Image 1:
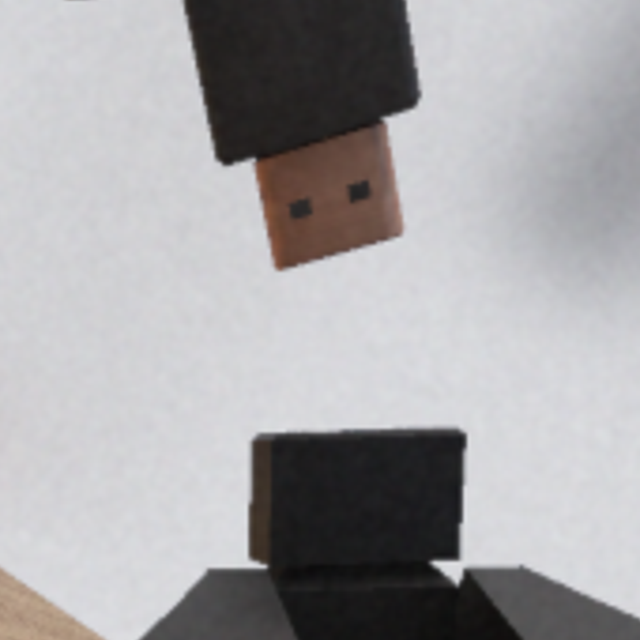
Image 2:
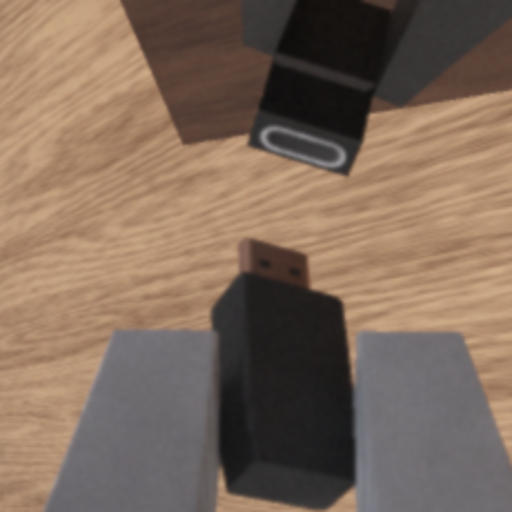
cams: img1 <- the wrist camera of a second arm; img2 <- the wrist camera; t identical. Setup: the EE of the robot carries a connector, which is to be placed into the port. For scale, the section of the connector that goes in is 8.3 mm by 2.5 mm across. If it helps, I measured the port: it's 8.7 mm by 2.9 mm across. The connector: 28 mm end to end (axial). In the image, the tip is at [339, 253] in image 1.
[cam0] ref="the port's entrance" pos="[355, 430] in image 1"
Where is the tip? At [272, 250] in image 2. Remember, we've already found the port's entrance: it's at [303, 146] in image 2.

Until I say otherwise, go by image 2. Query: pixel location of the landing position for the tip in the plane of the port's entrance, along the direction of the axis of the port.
[292, 176]
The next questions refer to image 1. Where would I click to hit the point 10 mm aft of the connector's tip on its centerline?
[308, 87]
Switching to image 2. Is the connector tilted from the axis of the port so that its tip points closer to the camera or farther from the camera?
farther
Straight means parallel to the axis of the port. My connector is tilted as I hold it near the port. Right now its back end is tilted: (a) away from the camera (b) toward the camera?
b
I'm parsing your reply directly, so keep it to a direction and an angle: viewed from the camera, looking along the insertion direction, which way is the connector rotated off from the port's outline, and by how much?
clockwise 14°
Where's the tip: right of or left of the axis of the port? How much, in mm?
0 mm
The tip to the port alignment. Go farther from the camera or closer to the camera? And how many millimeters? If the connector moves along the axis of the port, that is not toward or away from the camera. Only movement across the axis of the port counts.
5 mm closer
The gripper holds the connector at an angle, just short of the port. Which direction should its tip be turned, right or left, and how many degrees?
Right, 15 degrees
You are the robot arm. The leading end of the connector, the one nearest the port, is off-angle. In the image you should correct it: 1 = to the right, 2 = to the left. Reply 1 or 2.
1
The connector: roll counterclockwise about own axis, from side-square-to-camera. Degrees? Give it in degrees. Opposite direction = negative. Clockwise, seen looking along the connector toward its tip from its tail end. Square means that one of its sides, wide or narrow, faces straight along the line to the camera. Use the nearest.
-30
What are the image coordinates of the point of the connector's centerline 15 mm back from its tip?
[281, 366]
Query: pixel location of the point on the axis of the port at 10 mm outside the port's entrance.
[285, 215]
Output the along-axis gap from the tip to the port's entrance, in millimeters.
11
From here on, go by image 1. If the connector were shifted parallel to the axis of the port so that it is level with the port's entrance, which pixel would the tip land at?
[334, 430]
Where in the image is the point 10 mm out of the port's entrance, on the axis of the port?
[361, 261]
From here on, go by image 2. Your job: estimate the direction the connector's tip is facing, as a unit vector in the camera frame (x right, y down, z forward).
[-0.06, -0.77, 0.64]
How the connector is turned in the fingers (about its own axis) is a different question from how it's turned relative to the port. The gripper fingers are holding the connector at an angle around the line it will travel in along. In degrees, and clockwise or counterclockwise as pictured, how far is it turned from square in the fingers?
28 degrees, clockwise
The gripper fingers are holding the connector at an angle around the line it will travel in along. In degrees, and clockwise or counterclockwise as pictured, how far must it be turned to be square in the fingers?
28 degrees, counterclockwise
